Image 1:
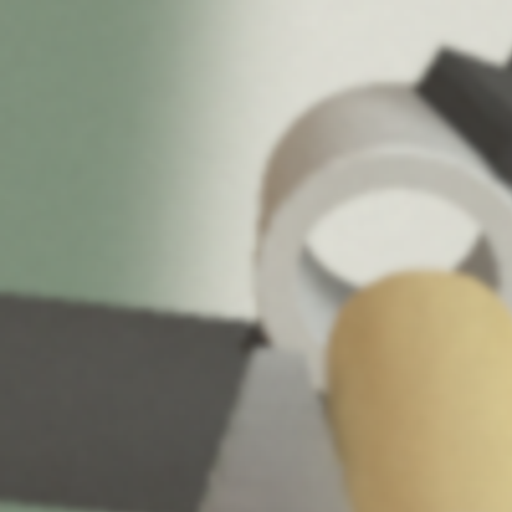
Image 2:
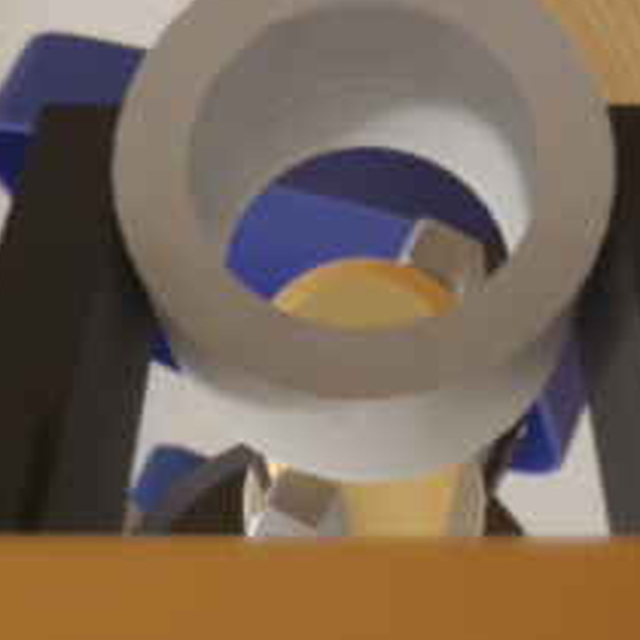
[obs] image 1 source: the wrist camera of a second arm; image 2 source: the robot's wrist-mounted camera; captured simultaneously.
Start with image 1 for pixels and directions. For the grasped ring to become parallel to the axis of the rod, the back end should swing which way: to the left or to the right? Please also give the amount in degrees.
0 degrees
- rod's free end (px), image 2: (364, 359)

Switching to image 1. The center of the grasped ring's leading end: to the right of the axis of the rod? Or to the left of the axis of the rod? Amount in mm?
left, 1 mm

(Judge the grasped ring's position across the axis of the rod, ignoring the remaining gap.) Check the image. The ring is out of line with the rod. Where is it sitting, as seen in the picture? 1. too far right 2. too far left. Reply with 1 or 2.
2
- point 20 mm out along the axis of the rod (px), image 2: (363, 255)

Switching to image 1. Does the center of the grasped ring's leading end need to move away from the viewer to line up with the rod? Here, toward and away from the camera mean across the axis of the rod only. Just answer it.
yes

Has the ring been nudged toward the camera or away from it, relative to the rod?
Toward it
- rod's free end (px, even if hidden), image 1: (422, 348)
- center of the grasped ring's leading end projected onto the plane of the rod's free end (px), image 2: (367, 334)
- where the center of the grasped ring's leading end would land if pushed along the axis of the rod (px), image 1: (403, 339)
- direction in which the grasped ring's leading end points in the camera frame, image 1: [-0.14, 0.30, -0.94]
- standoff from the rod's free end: 11 mm

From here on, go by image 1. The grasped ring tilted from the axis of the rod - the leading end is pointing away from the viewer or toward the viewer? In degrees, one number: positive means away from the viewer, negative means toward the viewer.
0
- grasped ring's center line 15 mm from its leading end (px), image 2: (364, 183)
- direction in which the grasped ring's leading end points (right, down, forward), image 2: [0.01, 0.31, 0.95]
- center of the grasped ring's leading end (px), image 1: (397, 284)
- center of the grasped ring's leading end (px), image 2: (367, 280)
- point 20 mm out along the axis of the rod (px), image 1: (410, 252)
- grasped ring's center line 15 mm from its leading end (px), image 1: (391, 218)

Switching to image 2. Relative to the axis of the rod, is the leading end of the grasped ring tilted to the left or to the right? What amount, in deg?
right, 1 degree

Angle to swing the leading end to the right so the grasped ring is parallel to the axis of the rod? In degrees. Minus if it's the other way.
-1
